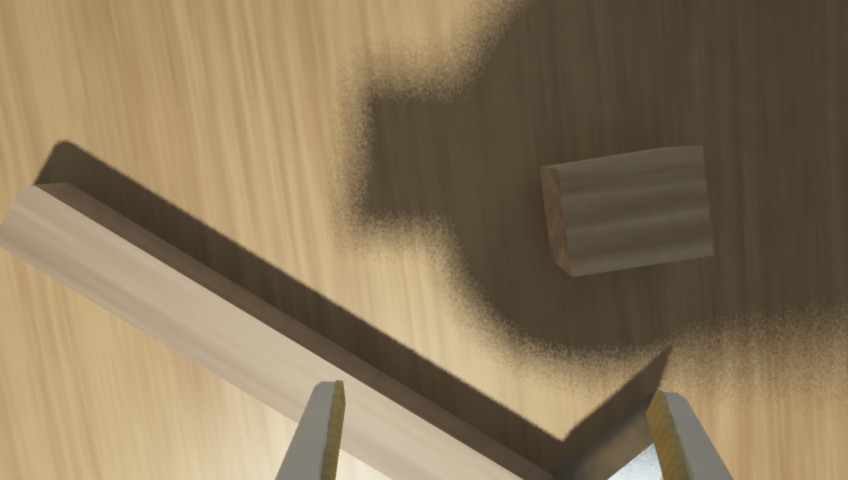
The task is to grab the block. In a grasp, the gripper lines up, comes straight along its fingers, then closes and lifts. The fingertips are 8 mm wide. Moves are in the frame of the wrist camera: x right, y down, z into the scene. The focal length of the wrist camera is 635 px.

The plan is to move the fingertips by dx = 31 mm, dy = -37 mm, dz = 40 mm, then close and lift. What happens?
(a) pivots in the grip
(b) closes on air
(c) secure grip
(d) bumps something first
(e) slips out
c
